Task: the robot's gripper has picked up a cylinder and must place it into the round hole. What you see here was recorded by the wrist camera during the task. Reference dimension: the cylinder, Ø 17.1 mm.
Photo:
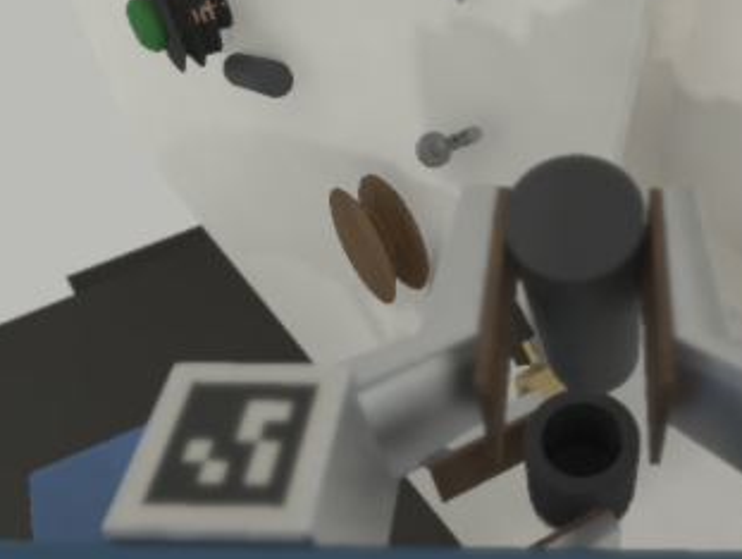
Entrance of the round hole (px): [581, 438]
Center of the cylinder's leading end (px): [593, 349]
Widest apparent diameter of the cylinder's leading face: 93 px
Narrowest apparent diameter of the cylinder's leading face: 88 px
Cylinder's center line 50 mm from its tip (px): [574, 222]
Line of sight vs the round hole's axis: 27.7 degrees
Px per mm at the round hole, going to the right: 4.8
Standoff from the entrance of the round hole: 28 mm
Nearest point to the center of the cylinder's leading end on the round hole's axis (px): [582, 364]
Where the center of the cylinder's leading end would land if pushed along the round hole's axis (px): [590, 424]
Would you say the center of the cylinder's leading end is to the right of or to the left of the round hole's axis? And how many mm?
Right, 2 mm
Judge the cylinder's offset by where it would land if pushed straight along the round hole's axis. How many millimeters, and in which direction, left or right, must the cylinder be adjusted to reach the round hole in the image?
2 mm, left
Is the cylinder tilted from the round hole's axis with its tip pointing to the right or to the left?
Right
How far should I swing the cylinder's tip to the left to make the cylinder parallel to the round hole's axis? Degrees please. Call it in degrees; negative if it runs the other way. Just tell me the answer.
3.2
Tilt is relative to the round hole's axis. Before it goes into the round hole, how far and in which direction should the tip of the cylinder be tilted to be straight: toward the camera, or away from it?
16.5° toward the camera
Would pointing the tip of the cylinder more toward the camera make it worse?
No
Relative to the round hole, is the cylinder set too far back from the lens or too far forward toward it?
Too far back from the lens, 3 mm.
